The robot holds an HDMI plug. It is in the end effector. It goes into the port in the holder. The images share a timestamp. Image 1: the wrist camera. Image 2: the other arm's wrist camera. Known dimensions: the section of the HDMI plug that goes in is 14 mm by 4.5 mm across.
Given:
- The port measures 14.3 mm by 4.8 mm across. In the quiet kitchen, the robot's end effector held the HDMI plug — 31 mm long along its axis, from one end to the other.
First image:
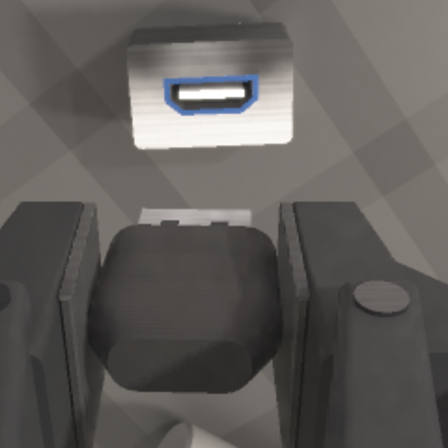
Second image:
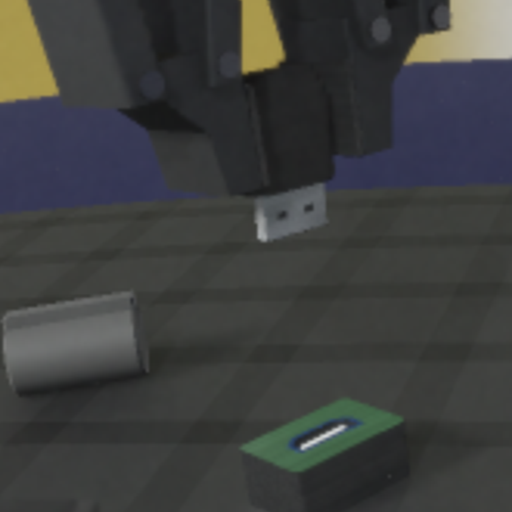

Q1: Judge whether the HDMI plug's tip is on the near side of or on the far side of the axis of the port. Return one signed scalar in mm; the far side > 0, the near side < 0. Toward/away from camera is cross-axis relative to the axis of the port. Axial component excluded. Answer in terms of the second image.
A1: 5

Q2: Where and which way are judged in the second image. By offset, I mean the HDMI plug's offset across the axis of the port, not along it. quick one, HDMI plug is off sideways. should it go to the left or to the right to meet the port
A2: to the right

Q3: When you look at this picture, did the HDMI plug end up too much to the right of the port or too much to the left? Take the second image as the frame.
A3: left

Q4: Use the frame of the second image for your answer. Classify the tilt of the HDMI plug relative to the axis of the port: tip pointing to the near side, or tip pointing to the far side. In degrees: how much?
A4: 0°

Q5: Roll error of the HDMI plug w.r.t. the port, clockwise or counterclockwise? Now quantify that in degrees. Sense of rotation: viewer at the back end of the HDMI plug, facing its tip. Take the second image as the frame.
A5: 2° clockwise

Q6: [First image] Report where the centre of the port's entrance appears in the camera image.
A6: (211, 95)

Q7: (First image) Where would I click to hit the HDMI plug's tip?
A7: (196, 224)

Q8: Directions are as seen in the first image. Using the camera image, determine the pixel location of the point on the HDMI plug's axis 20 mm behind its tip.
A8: (186, 305)

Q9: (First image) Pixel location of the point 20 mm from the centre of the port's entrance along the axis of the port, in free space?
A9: (212, 136)

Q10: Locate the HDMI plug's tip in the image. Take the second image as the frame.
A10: (290, 231)

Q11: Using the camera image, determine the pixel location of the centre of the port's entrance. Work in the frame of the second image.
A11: (322, 433)

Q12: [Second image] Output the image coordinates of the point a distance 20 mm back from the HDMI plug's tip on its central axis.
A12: (281, 127)

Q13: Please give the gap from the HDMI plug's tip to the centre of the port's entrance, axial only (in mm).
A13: 40

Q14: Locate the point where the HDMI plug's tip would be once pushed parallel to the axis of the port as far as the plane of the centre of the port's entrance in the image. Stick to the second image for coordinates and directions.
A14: (316, 423)

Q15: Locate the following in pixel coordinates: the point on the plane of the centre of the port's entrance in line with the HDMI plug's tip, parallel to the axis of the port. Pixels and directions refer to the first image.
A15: (199, 120)
